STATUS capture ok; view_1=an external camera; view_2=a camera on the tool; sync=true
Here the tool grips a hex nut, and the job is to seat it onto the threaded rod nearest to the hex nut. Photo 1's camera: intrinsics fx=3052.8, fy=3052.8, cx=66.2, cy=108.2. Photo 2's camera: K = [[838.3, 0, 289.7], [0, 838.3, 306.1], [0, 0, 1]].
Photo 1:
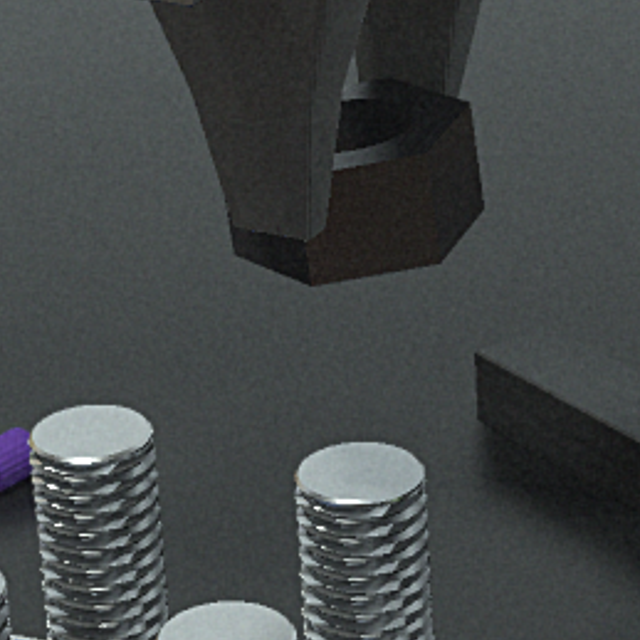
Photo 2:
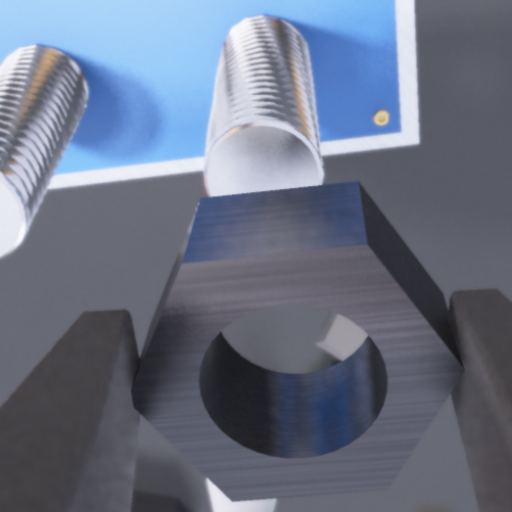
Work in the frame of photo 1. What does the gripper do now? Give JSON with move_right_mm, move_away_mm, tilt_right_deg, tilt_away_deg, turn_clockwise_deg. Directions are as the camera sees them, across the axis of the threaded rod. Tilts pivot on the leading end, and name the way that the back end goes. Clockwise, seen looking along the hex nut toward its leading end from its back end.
{"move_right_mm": -2.6, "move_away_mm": -4.3, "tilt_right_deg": 5, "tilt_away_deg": 0, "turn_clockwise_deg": 0}
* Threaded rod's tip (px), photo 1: [359, 470]
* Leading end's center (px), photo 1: [359, 233]
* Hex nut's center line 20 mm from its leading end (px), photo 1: [343, 127]
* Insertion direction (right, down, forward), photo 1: [0.09, 0.93, 0.35]
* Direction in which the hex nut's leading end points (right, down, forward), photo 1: [0.17, 0.92, 0.34]
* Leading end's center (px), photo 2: [295, 306]
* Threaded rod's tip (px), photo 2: [263, 178]
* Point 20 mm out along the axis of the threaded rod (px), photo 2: [262, 229]
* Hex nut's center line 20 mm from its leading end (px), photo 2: [293, 384]
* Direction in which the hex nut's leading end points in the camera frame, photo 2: [0.02, -0.50, 0.86]
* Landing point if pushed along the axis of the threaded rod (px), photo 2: [289, 178]
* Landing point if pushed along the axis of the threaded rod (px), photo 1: [373, 458]
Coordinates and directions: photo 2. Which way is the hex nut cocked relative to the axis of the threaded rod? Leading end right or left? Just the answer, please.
Right
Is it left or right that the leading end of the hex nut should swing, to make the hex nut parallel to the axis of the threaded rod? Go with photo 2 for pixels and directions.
Left
